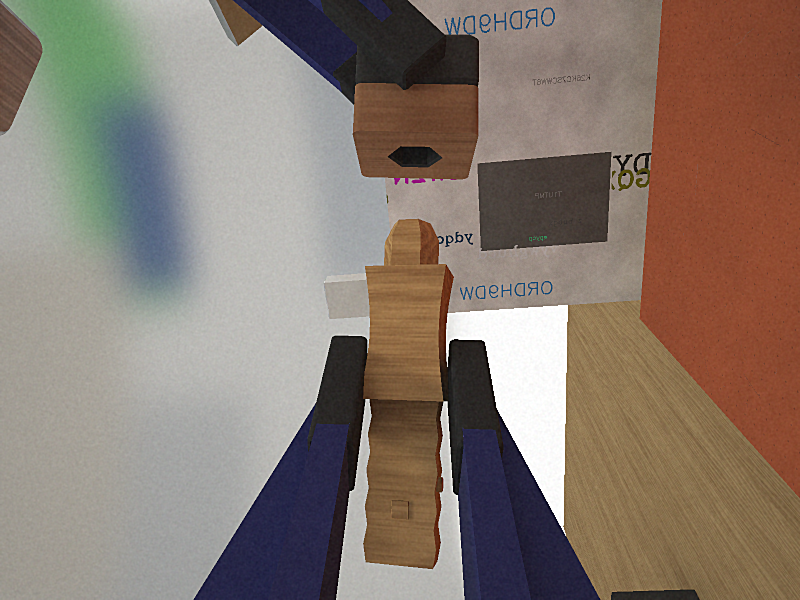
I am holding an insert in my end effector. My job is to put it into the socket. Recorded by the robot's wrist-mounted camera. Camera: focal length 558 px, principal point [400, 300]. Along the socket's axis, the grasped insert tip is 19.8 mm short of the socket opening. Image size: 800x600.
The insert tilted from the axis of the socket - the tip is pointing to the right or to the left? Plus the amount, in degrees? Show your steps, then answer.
Tip at [412, 224]
50 mm back along its center line: [404, 476]
If it were straight, that would be at [404, 476]
The difference has a component of 0.0 px to the left
At about 5.26 px/mm, that's 0.0 / 5.26 = 0.0 mm
Its tail end leans asin(0.0 / 50) = 0° that way
Answer: 0°
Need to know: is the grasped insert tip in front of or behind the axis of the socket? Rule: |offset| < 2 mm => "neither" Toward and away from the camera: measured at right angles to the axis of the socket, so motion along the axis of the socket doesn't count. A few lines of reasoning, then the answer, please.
Tip at [412, 224], socket at [415, 157]
Gap along the axis ≈ 19.8 mm
Pushed straight in, it lands at [414, 134]
Its miss has a component of 22.7 px toward the viewer
Scale that way ≈ 2.01 px/mm
Offset = 22.7 / 2.01 = 11.3 mm
Answer: In front
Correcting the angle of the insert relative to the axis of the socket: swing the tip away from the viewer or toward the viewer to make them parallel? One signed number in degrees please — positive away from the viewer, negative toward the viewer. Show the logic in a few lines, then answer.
Tip at [412, 224]
50 mm back along its center line: [404, 476]
If it were straight, that would be at [404, 476]
The difference has a component of 0.0 px away from the viewer
At about 0.72 px/mm, that's 0.0 / 0.72 = 0.0 mm
Its tail end leans asin(0.0 / 50) = 0° that way
Answer: 0
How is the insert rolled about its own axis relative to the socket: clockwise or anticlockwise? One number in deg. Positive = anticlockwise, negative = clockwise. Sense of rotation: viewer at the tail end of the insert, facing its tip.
+12
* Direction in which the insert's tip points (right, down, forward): [0.03, -0.98, 0.17]
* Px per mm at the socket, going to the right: 4.3
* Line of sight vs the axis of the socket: 66°
